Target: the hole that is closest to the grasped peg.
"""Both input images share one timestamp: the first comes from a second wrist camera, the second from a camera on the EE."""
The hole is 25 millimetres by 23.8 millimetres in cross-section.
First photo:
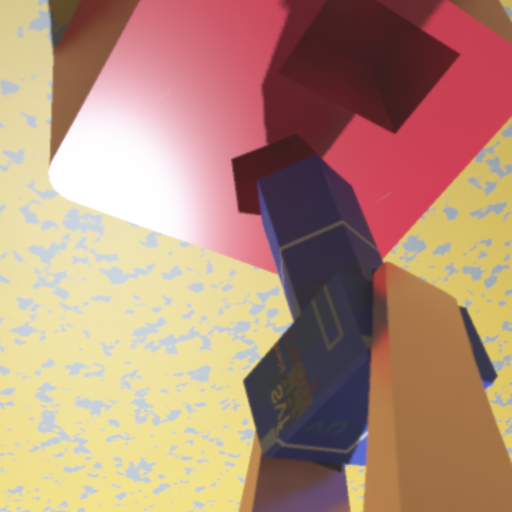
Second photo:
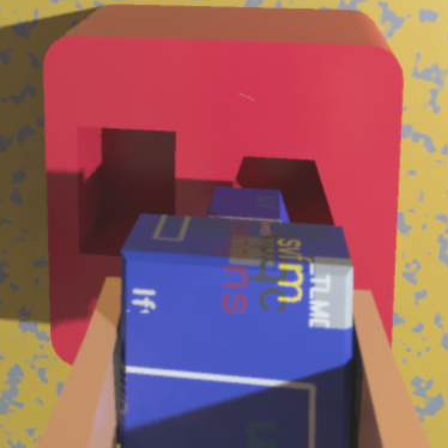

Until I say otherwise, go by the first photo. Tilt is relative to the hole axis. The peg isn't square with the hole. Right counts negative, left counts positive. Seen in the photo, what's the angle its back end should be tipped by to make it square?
5°

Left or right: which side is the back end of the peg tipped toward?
Right

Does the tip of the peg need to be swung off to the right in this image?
Yes.

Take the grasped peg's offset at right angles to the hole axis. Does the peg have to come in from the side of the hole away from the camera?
No

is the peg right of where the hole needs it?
yes

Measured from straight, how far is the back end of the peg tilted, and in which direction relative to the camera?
5°, away from the camera

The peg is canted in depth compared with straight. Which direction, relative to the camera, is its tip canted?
Toward the camera

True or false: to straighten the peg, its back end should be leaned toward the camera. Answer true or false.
true
